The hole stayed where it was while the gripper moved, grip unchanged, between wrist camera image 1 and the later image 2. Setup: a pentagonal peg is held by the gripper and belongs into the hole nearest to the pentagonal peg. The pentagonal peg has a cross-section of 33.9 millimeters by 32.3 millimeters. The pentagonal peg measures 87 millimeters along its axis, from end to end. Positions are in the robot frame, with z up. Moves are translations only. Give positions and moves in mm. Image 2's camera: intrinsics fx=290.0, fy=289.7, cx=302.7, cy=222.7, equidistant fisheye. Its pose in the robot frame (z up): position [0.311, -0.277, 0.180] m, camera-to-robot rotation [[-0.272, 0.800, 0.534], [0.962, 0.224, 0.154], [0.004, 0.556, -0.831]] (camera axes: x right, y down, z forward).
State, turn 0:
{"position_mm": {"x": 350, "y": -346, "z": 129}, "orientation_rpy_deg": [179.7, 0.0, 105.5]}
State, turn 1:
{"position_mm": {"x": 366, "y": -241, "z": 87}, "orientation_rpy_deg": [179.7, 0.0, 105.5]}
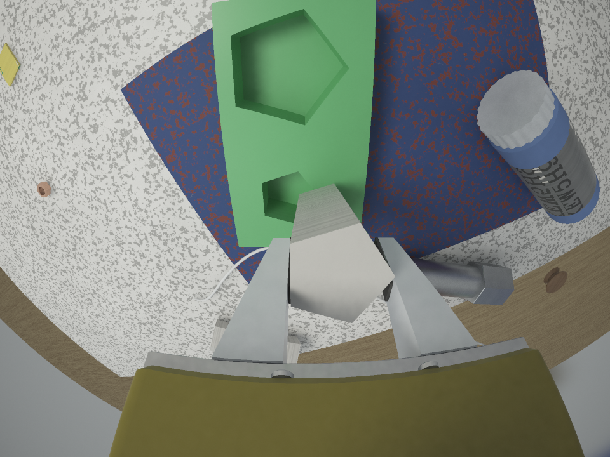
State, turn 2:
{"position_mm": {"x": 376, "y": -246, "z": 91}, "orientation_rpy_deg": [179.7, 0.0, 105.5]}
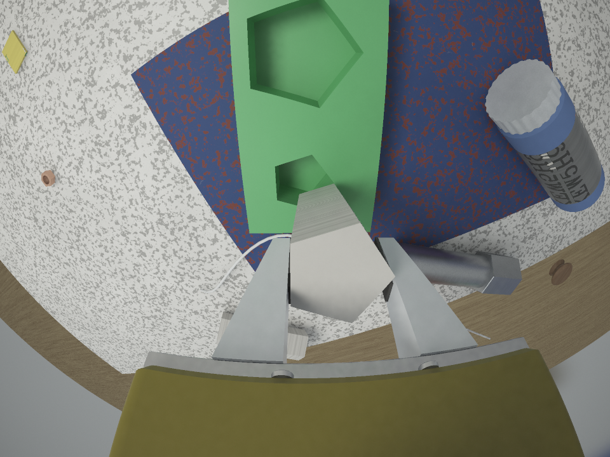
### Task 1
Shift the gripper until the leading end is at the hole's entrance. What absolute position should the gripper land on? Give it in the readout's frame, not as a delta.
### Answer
{"x": 366, "y": -262, "z": 81}
